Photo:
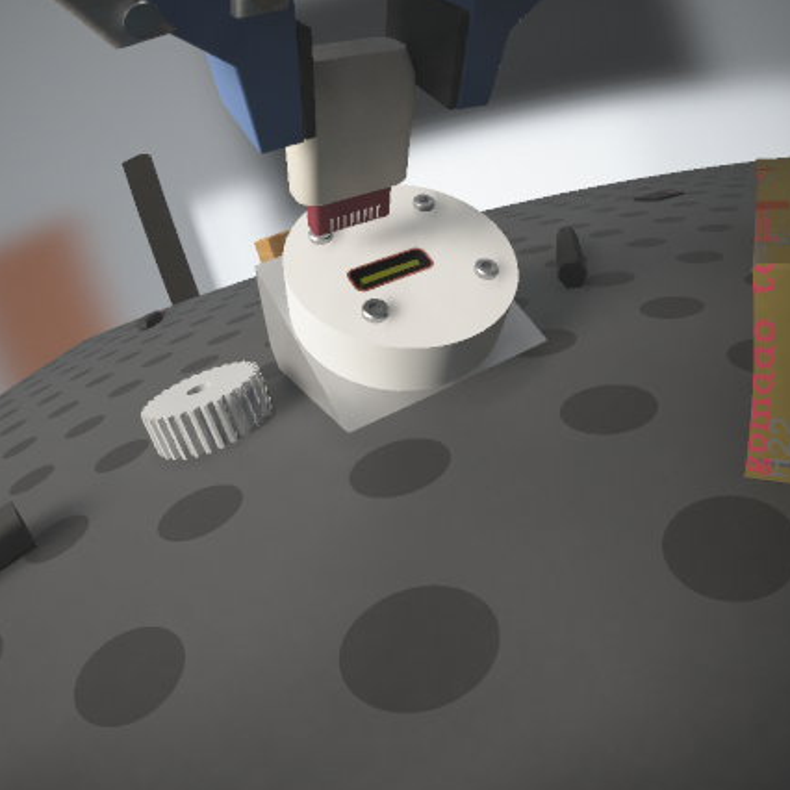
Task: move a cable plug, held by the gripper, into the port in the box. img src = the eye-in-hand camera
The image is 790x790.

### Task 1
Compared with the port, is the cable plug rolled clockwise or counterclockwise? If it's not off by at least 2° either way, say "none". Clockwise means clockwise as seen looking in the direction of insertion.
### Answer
none
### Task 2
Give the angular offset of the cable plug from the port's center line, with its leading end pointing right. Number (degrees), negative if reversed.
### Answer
0
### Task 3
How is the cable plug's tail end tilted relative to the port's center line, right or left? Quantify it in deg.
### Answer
0°
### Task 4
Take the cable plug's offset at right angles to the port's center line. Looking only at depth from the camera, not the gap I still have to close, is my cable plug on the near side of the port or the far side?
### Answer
It's on the far side.
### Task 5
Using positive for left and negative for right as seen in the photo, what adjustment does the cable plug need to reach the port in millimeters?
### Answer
-10 mm
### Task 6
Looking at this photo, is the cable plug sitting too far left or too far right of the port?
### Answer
It's sitting too far left.
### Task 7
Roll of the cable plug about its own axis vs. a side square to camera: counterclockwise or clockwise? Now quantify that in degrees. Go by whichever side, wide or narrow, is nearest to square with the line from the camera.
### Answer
27° counterclockwise
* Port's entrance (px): [391, 268]
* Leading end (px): [349, 219]
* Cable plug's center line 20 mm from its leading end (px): [349, 141]
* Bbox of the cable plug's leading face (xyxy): [305, 202, 391, 238]
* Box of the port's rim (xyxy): [346, 247, 434, 291]
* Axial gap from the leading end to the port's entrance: 8 mm
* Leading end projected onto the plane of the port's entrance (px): [348, 245]
